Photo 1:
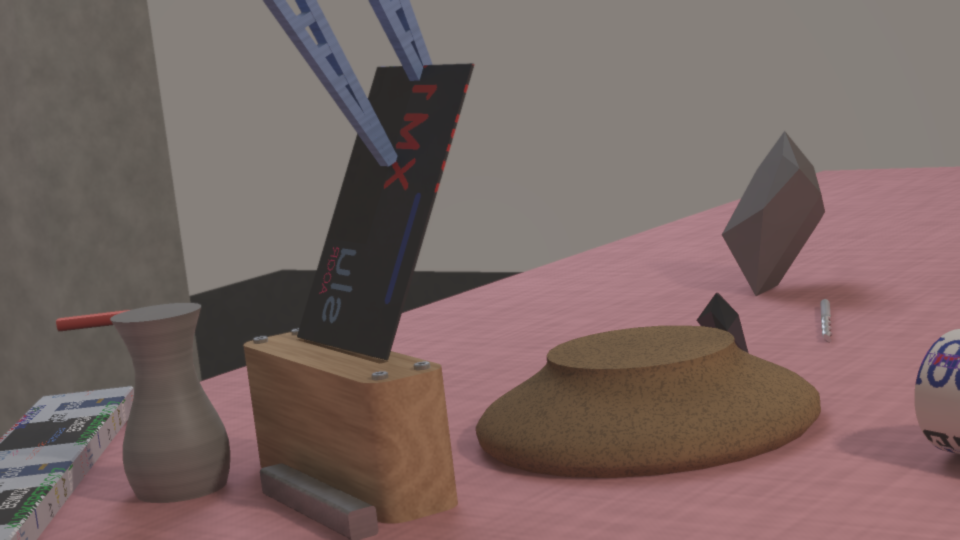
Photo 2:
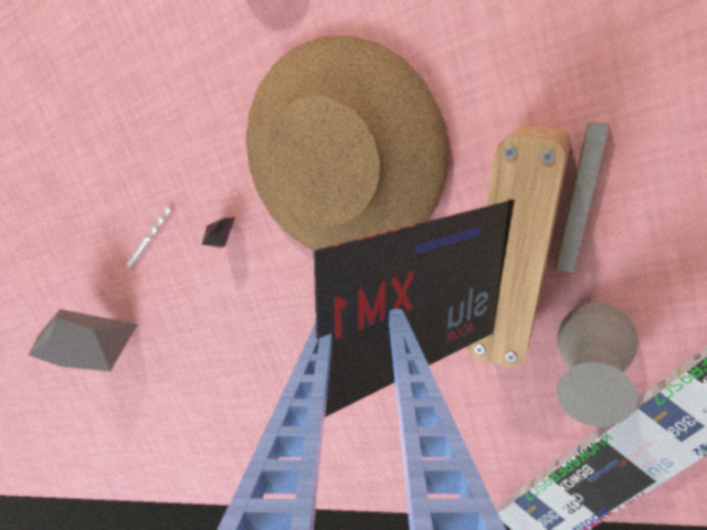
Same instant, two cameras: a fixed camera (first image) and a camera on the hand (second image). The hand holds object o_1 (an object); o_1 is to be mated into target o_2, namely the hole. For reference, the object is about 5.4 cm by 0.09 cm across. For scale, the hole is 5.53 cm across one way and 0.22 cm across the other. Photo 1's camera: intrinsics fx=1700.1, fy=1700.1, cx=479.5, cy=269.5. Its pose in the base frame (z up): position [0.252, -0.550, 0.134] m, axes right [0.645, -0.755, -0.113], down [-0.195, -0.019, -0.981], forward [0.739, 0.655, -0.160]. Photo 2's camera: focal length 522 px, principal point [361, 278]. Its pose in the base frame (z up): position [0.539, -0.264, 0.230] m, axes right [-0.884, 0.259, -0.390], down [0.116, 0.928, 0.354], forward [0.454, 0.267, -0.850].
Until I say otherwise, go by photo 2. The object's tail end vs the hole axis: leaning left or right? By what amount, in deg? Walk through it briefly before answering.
Tip at [499, 270]
50 mm back along its center line: [406, 306]
If it were straight, that would be at [472, 327]
The difference has a component of 69.6 px left
At about 3.24 px/mm, that's 69.6 / 3.24 = 21.5 mm
Its tail end leans asin(21.5 / 50) = 25° that way, so its tip points right
Answer: 25° left
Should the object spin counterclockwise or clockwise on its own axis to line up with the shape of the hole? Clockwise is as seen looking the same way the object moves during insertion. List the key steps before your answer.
Across its tip, its midline runs from [493, 330] to [507, 204]
Matched to the hole, that would run from [490, 328] to [510, 205]
So it's rolled about 3° counterclockwise
Answer: clockwise
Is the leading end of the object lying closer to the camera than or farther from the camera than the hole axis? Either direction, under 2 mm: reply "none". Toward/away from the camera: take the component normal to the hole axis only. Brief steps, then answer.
Photo 2: tip at [499, 270], hole at [500, 270]
Photo 1: tip at [340, 348], hole at [340, 350]
Let g be the gap along the axis, d the offset away from photo 2's camera, and s the offset to the right in photo 2
s ≈ -0.1 mm
In photo 2 it looks 0.1 mm out along the axis: 0.38 g + 0.93 d = 0.1
In photo 1 it looks 0.5 mm out along the axis: 0.98 g + 0.19 d - 0.03 s = 0.5
Solving: g = 0.5 mm, d = -0.1 mm
Answer: none
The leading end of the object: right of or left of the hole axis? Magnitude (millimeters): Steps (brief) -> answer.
Tip at [499, 270], hole at [500, 270]
Gap along the axis ≈ 0.5 mm
Pushed straight in, it lands at [500, 270]
Its miss has a component of 0.2 px left
Scale that way ≈ 2.69 px/mm
Offset = 0.2 / 2.69 = 0.1 mm
Answer: 0.1 mm left
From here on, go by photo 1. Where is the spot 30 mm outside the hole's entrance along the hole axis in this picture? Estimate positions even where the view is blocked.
[326, 247]
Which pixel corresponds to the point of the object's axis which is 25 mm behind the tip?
[364, 265]
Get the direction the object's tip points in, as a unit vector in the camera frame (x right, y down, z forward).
[-0.28, 0.96, -0.09]
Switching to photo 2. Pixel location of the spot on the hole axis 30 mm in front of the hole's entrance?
[485, 300]
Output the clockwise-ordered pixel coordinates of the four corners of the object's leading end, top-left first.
[506, 204], [508, 205], [493, 330], [492, 329]
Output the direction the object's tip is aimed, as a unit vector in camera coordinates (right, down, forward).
[0.76, -0.24, 0.60]
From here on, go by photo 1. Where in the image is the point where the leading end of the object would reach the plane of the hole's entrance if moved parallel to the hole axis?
[340, 350]
